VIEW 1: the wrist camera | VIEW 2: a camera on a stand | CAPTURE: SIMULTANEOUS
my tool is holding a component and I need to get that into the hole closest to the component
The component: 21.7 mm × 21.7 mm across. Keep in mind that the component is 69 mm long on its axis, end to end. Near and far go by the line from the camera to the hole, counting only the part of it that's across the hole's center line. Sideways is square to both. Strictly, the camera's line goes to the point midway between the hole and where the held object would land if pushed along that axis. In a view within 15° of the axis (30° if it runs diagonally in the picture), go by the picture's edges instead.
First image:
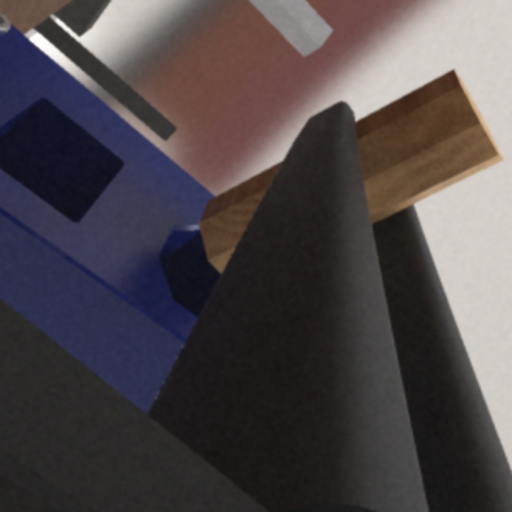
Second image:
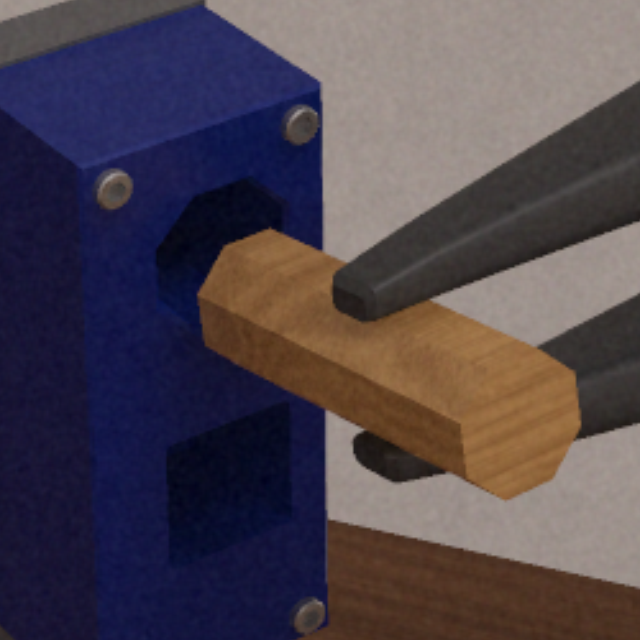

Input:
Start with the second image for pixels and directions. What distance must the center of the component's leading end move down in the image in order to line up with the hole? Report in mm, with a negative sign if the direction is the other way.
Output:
-2.3

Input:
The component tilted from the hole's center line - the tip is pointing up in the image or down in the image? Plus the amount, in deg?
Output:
down, 7 degrees

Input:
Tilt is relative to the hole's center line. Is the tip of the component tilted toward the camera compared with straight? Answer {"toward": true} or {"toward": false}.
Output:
{"toward": false}

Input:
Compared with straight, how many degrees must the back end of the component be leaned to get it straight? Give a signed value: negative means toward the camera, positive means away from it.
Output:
+7°
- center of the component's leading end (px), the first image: (230, 240)
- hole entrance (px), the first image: (206, 271)
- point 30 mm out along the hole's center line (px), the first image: (291, 207)
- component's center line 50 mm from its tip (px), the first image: (403, 152)
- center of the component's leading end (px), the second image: (255, 297)
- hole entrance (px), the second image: (224, 256)
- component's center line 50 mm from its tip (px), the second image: (441, 386)
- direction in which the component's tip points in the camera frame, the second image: [-0.57, -0.18, 0.80]
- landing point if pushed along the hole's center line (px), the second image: (218, 270)
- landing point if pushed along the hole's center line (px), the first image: (201, 263)
